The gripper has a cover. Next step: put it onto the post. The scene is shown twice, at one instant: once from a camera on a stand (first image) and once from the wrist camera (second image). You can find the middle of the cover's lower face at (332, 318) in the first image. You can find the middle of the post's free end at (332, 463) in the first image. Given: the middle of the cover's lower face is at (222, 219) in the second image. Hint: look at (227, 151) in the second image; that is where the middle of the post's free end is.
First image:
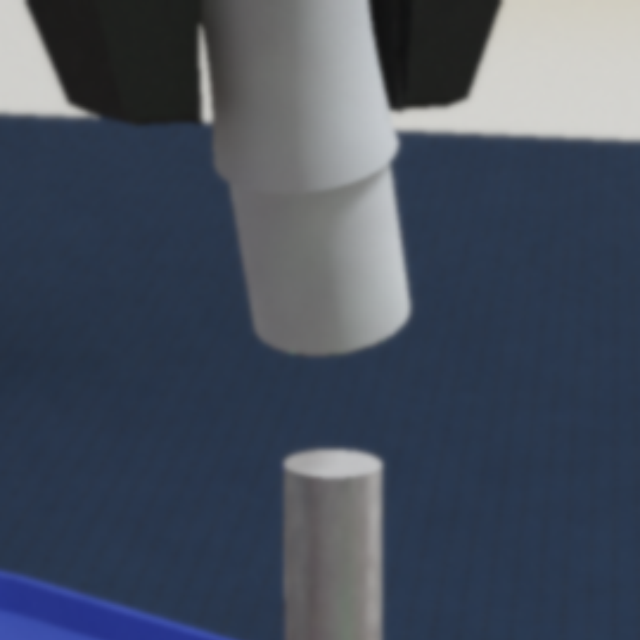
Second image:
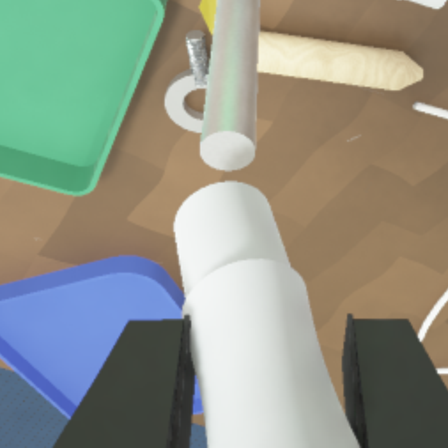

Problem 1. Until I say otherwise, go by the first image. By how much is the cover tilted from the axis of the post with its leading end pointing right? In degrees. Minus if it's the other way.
8
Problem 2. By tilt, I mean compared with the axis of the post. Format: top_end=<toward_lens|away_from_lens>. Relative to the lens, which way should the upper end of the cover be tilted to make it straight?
top_end=away_from_lens
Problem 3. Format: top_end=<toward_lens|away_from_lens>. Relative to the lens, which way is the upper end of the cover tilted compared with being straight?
top_end=toward_lens
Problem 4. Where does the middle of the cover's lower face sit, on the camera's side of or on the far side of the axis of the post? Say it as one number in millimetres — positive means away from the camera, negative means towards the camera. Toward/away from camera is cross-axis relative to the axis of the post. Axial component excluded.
-0.2
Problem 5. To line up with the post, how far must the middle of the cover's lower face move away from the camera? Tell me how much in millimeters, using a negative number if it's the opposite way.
0.2
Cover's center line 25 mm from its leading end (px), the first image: (291, 60)
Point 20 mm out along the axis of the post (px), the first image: (332, 248)
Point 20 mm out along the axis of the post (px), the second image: (219, 258)
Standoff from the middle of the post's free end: 13.6 mm
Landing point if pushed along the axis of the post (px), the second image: (227, 150)
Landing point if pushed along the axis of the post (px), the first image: (333, 464)
